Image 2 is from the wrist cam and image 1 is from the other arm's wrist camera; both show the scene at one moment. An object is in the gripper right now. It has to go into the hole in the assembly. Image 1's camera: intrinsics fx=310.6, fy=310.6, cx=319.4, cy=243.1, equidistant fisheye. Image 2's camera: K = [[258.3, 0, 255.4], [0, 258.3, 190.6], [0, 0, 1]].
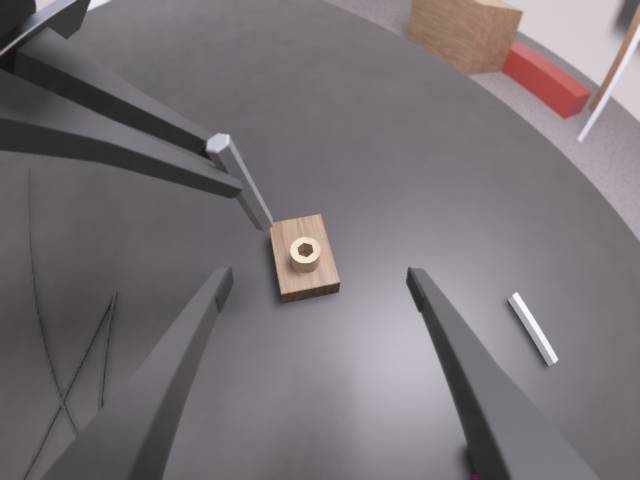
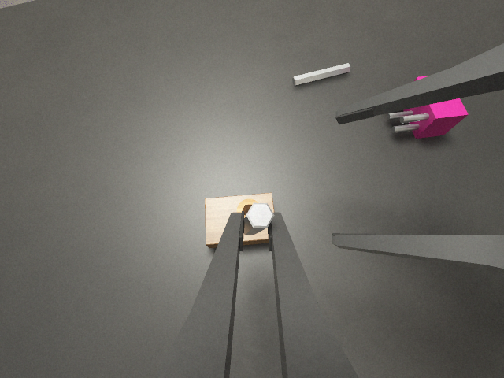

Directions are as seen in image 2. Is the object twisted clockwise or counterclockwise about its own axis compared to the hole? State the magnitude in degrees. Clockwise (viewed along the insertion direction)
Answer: 5 deg clockwise

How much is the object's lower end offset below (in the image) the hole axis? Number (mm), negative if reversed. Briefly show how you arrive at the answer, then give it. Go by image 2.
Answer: Leading end at (249, 227), hole at (249, 210)
Gap along the axis ≈ 25.7 mm
Pushed straight in, it lands at (250, 238)
Its miss has a component of 27.7 px down in the image
Scale that way ≈ 1.68 px/mm
Offset = 27.7 / 1.68 = 16.5 mm
Answer: 16.5

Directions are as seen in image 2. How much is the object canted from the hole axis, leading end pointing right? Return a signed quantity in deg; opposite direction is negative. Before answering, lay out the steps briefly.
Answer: Leading end at (249, 227)
50 mm back along its center line: (260, 215)
If it were straight, that would be at (245, 188)
The difference has a component of 15.5 px right
At about 3.42 px/mm, that's 15.5 / 3.42 = 4.5 mm
Its tail end leans asin(4.5 / 50) = 5° that way, so its leading end points left
Answer: -5

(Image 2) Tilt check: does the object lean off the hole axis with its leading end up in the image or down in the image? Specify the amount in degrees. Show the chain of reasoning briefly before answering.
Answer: Leading end at (249, 227)
50 mm back along its center line: (260, 215)
If it were straight, that would be at (245, 188)
The difference has a component of 25.9 px down in the image
At about 3.24 px/mm, that's 25.9 / 3.24 = 8.0 mm
Its tail end leans asin(8.0 / 50) = 9° that way, so its leading end points up in the image
Answer: 9 deg up

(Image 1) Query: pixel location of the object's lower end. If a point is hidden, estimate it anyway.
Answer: (264, 224)

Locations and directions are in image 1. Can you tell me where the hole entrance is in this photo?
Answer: (305, 249)

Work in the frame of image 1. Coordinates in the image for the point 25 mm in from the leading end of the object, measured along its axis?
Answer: (244, 190)

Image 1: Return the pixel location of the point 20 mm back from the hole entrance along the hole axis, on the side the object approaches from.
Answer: (304, 226)

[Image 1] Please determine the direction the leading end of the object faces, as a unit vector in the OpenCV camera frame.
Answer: [0.13, 0.42, 0.90]

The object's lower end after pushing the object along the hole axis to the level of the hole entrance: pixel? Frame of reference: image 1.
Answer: (272, 254)

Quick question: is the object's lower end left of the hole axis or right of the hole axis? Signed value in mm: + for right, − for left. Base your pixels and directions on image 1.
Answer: -16.4

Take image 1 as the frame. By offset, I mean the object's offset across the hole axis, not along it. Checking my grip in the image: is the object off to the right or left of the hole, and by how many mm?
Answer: Left, 16.4 mm
